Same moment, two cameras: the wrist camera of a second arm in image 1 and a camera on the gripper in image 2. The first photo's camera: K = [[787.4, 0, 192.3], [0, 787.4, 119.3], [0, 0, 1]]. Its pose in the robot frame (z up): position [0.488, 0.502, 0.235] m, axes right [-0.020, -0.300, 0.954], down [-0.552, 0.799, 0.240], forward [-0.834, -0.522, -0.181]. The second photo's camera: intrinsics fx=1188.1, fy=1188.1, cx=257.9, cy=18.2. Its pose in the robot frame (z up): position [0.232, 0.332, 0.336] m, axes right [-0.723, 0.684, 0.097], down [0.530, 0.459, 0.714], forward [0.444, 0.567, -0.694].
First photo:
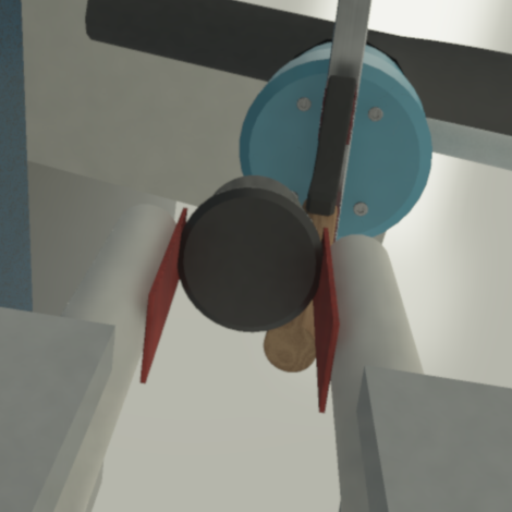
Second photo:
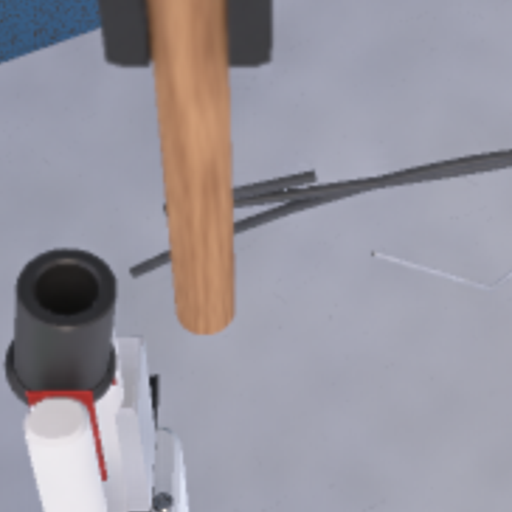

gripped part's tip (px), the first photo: (289,348)
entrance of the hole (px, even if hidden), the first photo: (253,226)
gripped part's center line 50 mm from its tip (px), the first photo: (311,247)
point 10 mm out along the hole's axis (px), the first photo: (255,214)
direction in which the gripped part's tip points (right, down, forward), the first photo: [-0.22, 0.20, -0.95]
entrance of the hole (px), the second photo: (67,286)
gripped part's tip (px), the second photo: (205,308)
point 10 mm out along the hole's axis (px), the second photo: (70,248)
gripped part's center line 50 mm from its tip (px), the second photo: (193,106)
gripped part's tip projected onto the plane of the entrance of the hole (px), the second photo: (198,343)
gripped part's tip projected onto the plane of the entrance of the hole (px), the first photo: (291,368)
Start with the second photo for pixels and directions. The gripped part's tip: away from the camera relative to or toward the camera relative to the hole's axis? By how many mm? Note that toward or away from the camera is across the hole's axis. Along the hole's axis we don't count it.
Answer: toward, 8 mm
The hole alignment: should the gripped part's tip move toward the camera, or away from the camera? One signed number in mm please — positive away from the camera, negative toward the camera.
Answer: 8
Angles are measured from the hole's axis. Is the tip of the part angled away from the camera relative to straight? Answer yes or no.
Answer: yes
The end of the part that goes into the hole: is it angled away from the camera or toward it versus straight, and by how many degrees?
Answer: Away from the camera, 6.2°
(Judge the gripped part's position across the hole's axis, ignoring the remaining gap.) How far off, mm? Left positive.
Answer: -23 mm
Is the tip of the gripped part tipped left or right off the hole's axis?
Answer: right
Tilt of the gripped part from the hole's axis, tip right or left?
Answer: right
